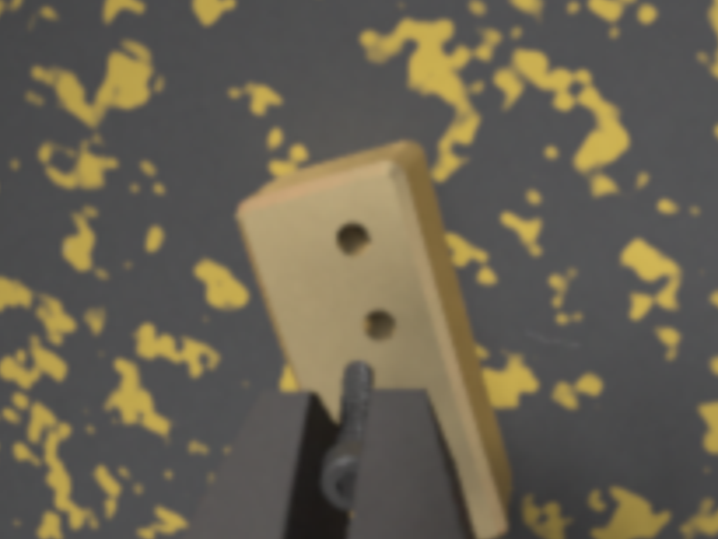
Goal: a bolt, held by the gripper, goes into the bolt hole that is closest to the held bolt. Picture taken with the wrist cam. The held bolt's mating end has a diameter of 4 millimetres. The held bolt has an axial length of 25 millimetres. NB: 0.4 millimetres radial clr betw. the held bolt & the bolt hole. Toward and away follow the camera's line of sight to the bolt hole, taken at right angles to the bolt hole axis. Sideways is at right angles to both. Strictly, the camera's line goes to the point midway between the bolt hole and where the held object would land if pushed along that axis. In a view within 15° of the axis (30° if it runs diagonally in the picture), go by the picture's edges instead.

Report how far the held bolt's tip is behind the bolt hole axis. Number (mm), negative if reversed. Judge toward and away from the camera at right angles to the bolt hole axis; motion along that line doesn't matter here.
1.2

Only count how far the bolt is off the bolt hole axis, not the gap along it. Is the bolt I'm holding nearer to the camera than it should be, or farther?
It's farther than it should be.

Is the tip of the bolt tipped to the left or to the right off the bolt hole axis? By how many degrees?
left, 9 deg

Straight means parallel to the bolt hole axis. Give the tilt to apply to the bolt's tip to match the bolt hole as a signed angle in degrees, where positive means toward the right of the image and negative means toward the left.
+9°
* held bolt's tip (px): (358, 374)
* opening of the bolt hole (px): (379, 325)
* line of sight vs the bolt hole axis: 25 deg
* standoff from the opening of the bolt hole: 12.5 mm
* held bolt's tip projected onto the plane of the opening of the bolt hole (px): (378, 333)
